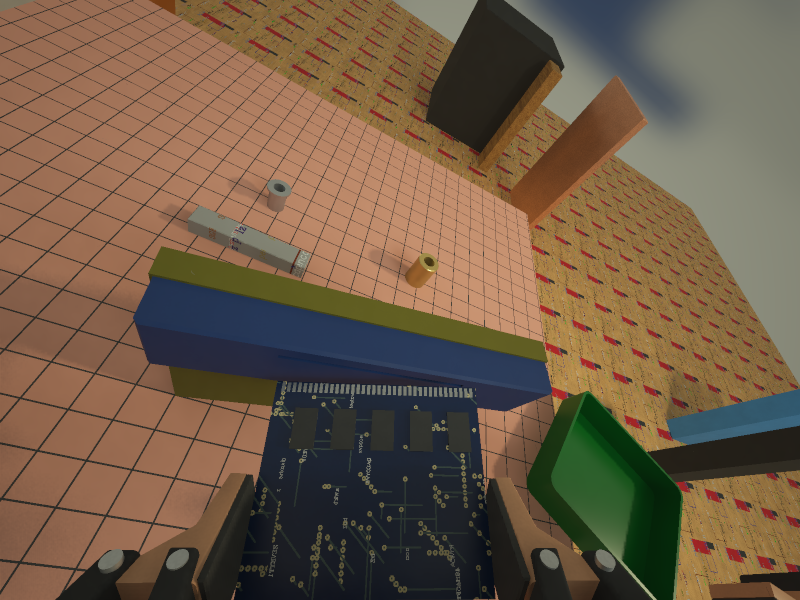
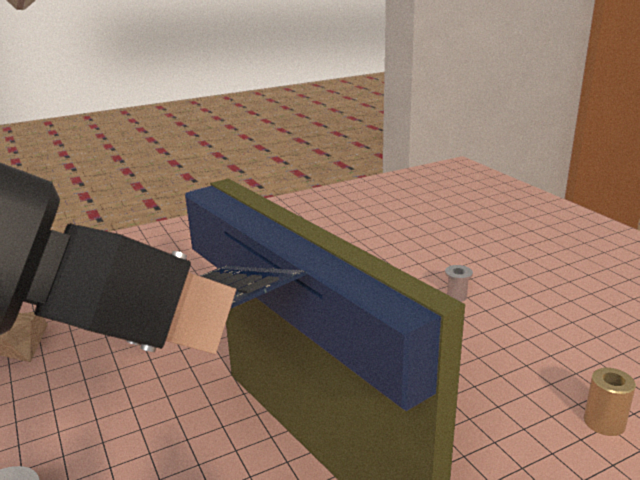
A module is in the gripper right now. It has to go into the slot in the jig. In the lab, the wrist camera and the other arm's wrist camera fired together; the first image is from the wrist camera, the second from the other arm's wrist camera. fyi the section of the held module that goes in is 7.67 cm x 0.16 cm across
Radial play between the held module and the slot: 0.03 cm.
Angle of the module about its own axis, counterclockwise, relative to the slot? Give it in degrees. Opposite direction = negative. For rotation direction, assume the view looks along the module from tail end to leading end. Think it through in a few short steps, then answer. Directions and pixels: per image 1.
Across its leading end, its midline runs from (282,381) to (470,388)
Matched to the slot, that would run from (281,370) to (456,396)
So it's rolled about 22° counterclockwise
Final answer: 22
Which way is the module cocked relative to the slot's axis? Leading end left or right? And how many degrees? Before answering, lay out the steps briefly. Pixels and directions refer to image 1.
Leading end at (378,384)
50 mm back along its center line: (370,539)
If it were straight, that would be at (374,540)
The difference has a component of 4.1 px left
At about 3.2 px/mm, that's 4.1 / 3.2 = 1.3 mm
Its tail end leans asin(1.3 / 50) = 1° that way, so its leading end points right
Final answer: 1 degree right
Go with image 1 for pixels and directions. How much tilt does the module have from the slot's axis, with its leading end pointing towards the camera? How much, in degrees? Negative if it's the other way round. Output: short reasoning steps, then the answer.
If it were straight, the module would be seen about 70° from end-on
It's seen about 73° from end-on
Its tail end leans 73 - 70 = 3° farther from the camera, so its leading end points closer to the camera
Final answer: 3
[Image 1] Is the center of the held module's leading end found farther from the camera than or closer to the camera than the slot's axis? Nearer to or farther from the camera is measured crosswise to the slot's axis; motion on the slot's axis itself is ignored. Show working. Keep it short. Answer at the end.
Image 1: leading end at (378,384), slot at (380,373)
Image 2: leading end at (260,269), slot at (268,261)
Let g be the gap along the axis, d the offset away from image 1's camera, and s the offset to the right in image 1
s ≈ -0.8 mm
In image 1 it looks 4.6 mm out along the axis: 0.93 g + 0.37 d = 4.6
In image 2 it looks 2.0 mm across the axis (down is positive): 0.99 d + 0.16 s = 2.0
Solving: g = 4.1 mm, d = 2.1 mm
Final answer: farther
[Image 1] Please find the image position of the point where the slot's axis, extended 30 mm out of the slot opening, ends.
(379,455)
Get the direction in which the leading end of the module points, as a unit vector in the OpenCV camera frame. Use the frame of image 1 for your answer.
[0.01, -0.87, 0.50]
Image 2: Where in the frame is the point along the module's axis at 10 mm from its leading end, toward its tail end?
(240,277)
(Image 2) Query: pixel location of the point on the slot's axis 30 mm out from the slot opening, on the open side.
(206,284)
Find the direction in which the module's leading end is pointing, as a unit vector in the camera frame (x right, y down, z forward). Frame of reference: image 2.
[0.80, -0.34, 0.50]
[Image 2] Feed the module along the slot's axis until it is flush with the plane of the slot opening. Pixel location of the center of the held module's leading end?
(268,266)
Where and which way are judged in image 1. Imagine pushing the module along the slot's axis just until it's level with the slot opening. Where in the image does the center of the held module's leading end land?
(378,375)
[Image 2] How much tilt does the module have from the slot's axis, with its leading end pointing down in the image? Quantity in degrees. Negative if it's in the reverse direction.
-3
